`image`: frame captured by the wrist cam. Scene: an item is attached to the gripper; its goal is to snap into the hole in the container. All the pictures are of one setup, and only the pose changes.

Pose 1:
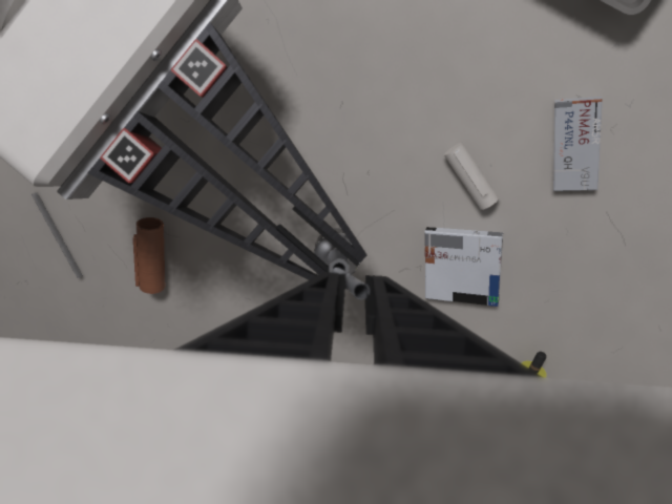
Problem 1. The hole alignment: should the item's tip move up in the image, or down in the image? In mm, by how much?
Down, 0.1 mm
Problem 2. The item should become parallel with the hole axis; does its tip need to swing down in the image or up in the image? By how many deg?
Up, 6 deg
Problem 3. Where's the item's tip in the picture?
[337, 273]
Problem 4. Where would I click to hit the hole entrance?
[339, 268]
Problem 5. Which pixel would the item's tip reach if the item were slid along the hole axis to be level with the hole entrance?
[336, 268]
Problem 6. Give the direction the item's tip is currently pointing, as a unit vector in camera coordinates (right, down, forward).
[-0.09, -0.06, 0.99]

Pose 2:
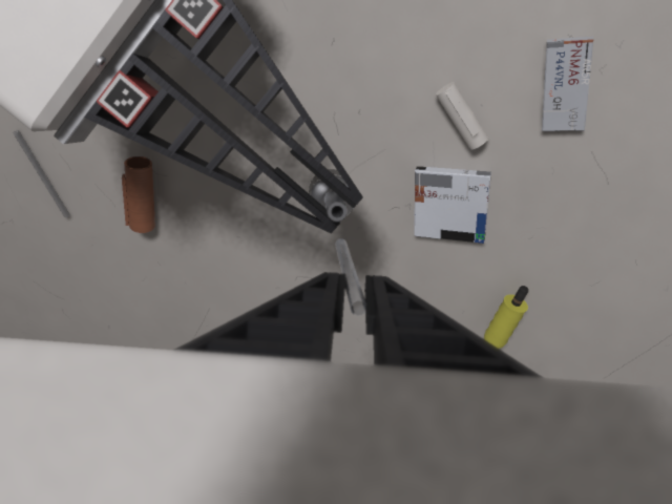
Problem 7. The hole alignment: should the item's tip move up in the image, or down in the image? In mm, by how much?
Up, 8.9 mm
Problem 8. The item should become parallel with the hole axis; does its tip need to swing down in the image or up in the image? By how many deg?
0 deg
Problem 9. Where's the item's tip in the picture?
[341, 244]
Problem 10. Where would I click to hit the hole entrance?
[337, 211]
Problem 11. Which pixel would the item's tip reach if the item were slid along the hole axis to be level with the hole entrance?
[337, 231]
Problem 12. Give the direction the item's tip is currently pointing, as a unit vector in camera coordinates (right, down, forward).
[-0.06, -0.28, 0.96]

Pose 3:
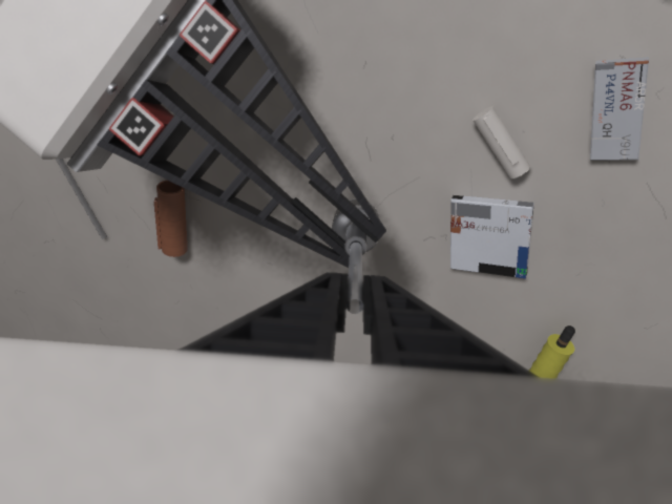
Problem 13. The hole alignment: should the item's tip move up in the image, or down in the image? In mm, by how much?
0.0 mm
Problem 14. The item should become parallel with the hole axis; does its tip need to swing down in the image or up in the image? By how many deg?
0 deg
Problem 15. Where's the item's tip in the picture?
[355, 248]
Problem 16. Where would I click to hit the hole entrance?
[355, 247]
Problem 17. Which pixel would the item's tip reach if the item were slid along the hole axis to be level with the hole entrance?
[355, 247]
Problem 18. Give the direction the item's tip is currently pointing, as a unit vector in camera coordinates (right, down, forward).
[0.04, -0.26, 0.97]

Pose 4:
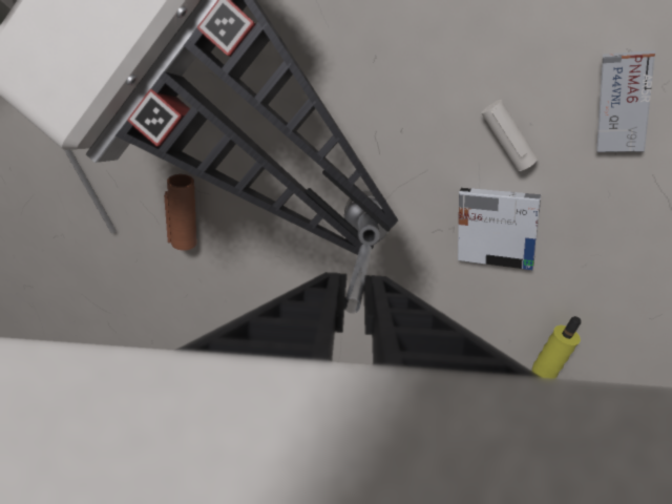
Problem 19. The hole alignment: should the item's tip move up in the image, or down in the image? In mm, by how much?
Up, 4.1 mm
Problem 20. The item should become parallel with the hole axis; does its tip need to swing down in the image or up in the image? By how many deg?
Up, 1 deg
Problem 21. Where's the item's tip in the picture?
[365, 249]
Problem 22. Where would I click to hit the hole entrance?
[369, 235]
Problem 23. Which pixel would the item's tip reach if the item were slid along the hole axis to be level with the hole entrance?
[365, 245]
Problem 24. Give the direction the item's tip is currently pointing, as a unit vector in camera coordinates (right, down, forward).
[0.10, -0.25, 0.96]

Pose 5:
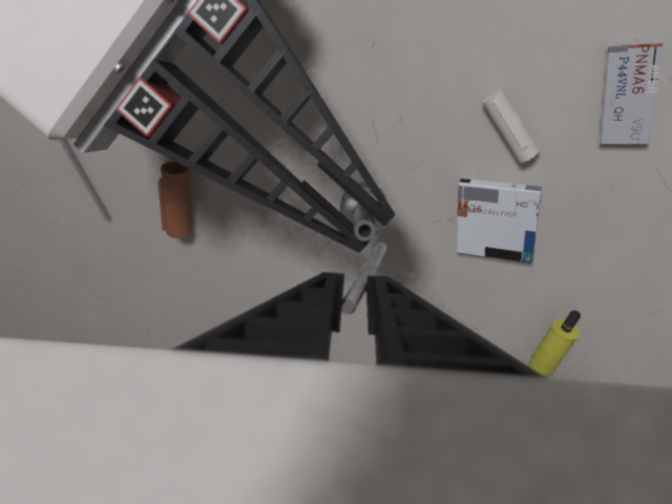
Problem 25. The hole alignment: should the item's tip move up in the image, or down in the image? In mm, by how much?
Up, 6.4 mm
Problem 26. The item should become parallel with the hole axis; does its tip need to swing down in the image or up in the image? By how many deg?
Up, 1 deg
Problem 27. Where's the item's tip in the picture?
[381, 247]
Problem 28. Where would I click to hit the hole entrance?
[364, 230]
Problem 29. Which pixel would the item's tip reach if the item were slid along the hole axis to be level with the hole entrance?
[380, 246]
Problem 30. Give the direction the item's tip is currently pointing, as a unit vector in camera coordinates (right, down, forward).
[0.20, -0.26, 0.94]

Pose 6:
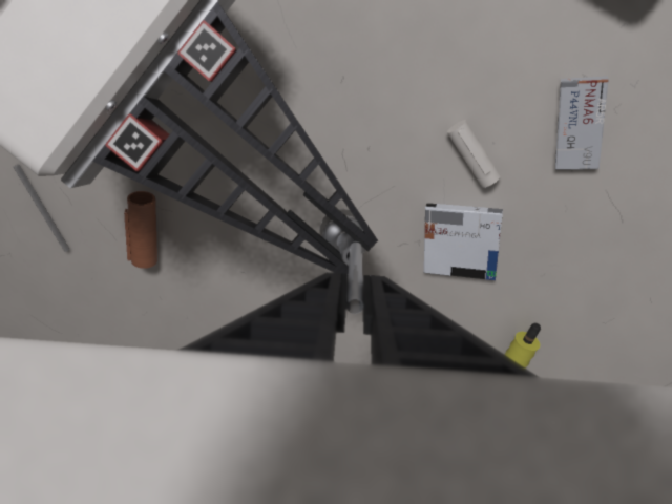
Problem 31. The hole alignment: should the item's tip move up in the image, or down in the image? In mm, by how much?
Down, 6.5 mm
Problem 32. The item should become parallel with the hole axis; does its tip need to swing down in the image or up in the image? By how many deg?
0 deg
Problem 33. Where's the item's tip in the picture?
[355, 248]
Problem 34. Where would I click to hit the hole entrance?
[352, 256]
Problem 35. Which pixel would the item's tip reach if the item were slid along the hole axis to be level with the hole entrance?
[353, 242]
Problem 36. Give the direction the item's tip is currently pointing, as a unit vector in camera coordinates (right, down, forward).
[0.04, -0.26, 0.97]

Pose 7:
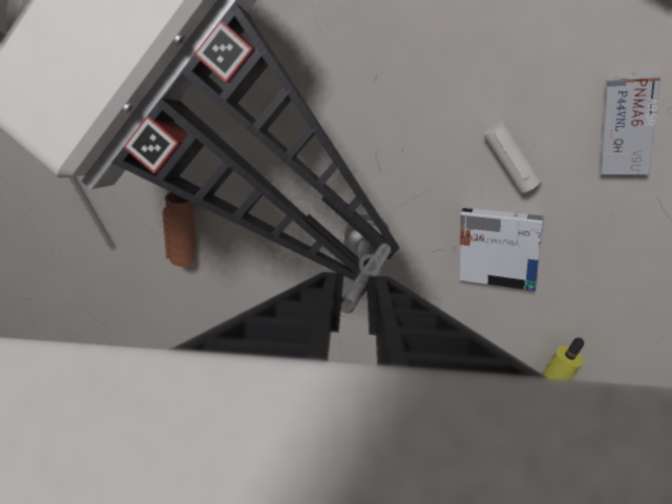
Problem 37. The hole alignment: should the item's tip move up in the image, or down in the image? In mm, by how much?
Down, 7.1 mm
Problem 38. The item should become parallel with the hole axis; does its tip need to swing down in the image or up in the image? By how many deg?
0 deg
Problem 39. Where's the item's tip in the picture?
[384, 249]
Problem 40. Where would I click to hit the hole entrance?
[369, 264]
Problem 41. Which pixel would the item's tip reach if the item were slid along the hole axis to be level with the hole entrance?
[384, 248]
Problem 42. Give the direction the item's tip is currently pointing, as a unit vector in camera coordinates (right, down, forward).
[0.22, -0.25, 0.94]

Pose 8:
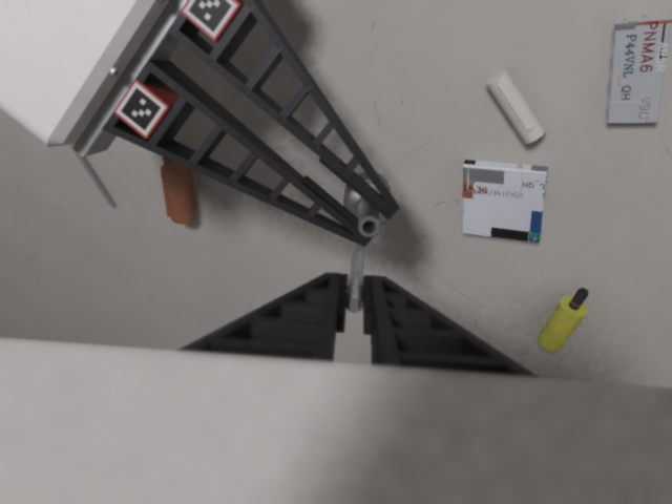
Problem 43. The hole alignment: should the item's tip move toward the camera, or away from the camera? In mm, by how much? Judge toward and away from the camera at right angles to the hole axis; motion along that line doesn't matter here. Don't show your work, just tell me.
Toward, 9.0 mm
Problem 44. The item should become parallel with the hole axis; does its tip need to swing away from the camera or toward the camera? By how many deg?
Toward, 7 deg
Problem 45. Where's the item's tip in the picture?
[358, 250]
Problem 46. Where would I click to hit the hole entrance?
[369, 227]
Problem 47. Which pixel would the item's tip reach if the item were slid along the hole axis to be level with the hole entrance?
[358, 247]
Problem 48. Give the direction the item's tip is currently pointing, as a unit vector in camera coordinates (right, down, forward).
[0.05, -0.24, 0.97]
